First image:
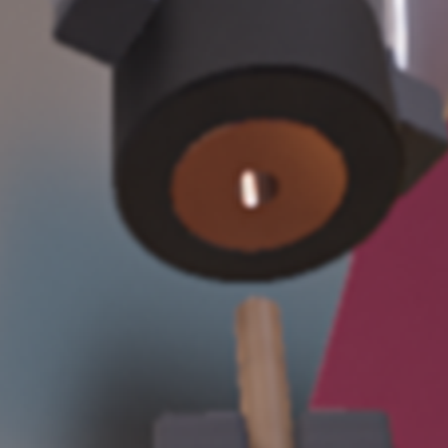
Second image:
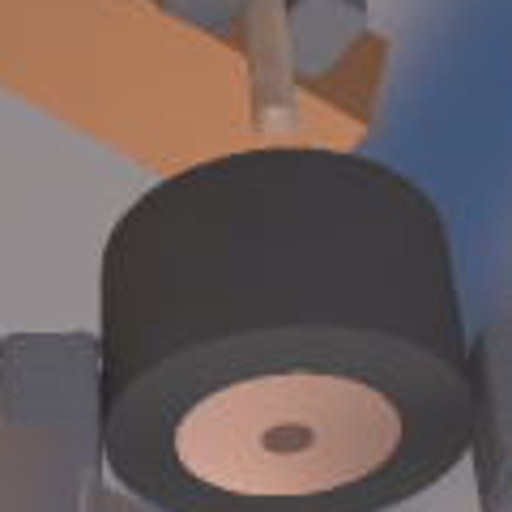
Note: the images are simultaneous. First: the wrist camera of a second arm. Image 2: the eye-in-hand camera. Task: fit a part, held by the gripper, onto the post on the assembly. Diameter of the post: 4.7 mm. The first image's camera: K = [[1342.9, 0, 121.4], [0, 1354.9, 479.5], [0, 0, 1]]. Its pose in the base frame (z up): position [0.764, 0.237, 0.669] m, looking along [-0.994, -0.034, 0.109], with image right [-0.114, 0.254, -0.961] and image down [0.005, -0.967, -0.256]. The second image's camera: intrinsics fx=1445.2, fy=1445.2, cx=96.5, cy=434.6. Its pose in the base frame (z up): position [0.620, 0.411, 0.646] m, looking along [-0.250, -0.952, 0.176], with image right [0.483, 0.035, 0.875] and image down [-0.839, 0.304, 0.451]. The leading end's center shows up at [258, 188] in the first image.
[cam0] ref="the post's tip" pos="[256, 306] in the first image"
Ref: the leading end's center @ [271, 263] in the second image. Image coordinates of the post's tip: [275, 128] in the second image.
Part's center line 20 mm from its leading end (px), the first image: [247, 75]
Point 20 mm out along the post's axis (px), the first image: [244, 176]
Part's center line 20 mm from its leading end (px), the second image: [286, 430]
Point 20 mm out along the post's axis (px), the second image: [289, 273]
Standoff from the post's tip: 18.8 mm
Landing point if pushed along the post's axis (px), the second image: [259, 127]
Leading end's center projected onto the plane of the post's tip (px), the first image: [270, 310]
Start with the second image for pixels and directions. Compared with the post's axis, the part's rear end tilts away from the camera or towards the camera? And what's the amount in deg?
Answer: 0°
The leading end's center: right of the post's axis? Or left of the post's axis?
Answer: Left
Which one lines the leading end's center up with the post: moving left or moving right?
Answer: Right
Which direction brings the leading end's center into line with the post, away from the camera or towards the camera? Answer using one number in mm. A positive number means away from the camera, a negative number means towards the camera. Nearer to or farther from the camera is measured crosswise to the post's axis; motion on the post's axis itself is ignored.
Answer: 0.4
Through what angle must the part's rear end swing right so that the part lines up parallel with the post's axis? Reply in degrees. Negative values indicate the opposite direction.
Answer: 0
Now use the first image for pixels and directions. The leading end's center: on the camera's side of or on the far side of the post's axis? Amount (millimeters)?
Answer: Far side, 0.9 mm
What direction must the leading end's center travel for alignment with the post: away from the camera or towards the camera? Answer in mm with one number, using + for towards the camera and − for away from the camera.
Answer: 0.9
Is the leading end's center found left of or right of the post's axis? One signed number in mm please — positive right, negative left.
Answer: 1.5
